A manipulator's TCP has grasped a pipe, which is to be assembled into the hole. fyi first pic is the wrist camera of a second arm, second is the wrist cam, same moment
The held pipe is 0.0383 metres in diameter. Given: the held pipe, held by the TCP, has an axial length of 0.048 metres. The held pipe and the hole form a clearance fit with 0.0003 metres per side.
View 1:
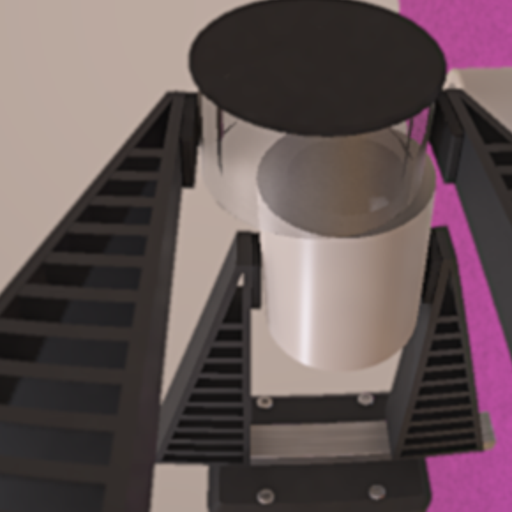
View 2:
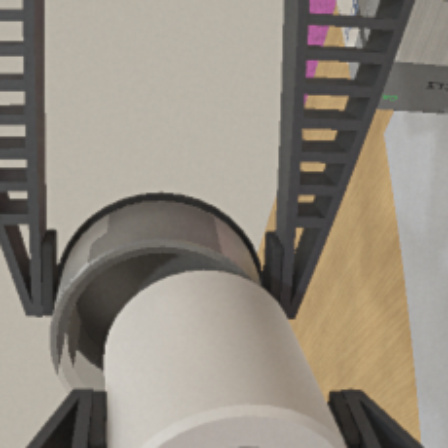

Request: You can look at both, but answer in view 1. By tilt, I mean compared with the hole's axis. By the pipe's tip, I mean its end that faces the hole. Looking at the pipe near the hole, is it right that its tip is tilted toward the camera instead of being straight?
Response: Yes

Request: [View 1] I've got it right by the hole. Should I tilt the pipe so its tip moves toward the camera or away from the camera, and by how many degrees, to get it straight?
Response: Tip away from the camera, 2°

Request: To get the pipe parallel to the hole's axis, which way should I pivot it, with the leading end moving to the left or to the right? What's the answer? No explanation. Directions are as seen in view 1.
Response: Right

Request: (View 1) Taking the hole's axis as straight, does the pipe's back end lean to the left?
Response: No

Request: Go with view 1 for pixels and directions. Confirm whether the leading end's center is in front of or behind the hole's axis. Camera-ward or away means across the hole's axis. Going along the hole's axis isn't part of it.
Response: Behind

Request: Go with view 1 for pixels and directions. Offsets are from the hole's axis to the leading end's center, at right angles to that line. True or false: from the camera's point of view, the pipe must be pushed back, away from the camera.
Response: False
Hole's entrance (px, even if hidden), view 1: [311, 162]
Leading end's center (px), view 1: [346, 173]
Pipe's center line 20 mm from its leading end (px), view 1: [344, 238]
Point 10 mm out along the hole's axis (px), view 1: [309, 198]
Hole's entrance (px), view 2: [161, 345]
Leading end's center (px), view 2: [200, 358]
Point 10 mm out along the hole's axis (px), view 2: [162, 369]
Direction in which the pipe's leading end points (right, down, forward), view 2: [-0.05, -0.40, 0.92]
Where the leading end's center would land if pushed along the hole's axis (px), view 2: [198, 349]
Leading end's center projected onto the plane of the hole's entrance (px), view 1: [348, 159]

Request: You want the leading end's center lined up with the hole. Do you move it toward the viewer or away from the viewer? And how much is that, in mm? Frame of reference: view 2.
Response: Toward, 2 mm
